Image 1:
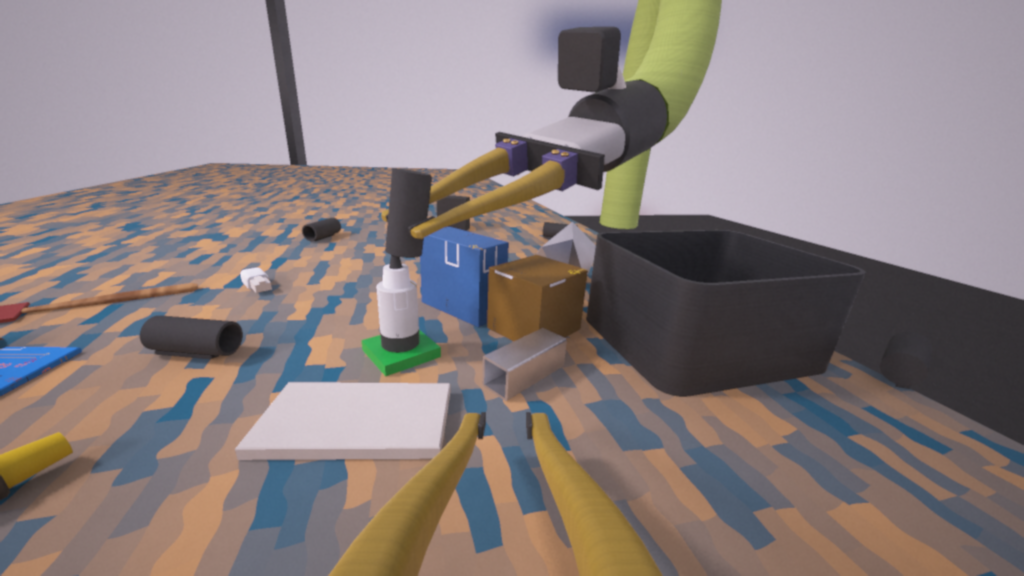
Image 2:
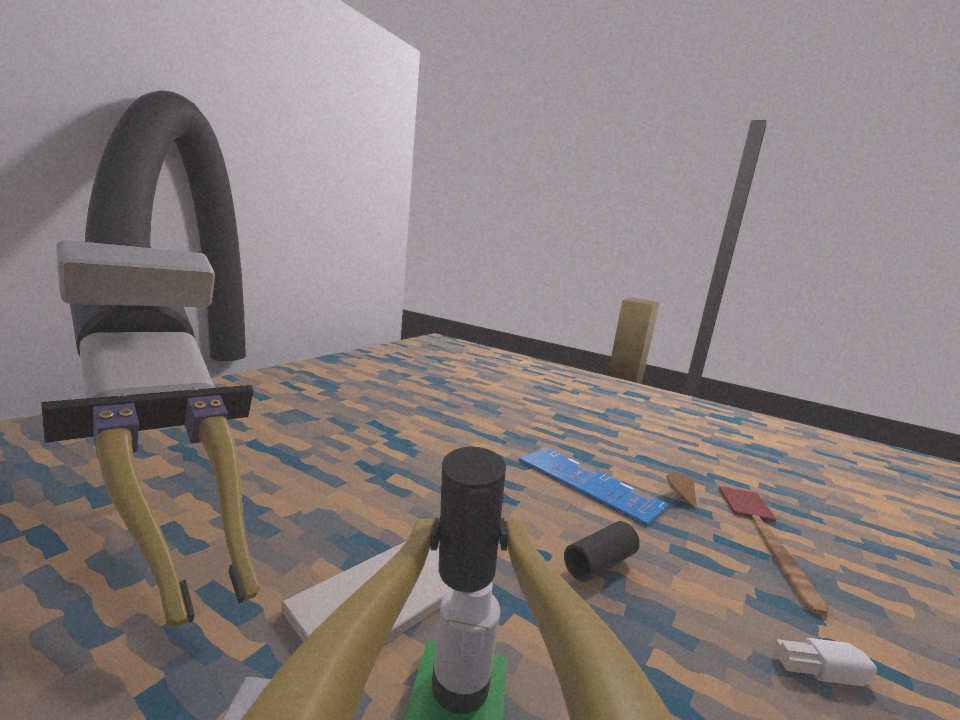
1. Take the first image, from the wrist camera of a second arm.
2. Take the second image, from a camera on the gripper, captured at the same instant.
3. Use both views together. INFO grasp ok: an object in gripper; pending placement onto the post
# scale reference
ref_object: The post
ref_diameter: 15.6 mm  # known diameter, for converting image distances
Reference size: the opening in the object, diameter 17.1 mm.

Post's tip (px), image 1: x=395, y=255
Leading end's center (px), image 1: x=403, y=252
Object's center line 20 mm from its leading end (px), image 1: x=407, y=218
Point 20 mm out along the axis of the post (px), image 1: x=392, y=221
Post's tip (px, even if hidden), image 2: x=476, y=566
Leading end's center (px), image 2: x=467, y=568
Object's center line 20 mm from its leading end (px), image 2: x=469, y=526
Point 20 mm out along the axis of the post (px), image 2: x=482, y=520
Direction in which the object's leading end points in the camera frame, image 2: [-0.06, 0.91, 0.41]
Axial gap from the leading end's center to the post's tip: 1.6 mm
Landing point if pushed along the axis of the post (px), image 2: x=466, y=572
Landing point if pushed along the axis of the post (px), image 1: x=403, y=255
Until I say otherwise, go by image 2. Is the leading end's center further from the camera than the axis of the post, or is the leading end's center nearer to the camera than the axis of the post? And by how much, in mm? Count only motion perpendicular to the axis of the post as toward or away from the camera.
3.9 mm nearer
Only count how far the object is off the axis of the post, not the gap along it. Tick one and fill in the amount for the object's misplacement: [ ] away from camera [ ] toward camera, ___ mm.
Toward camera, 3.9 mm
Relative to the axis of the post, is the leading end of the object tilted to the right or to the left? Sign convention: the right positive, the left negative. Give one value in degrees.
2.4
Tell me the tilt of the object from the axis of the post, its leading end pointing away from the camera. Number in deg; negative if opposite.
8.1
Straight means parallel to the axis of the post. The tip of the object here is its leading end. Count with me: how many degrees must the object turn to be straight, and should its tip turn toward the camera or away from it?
8.1 degrees, toward the camera.
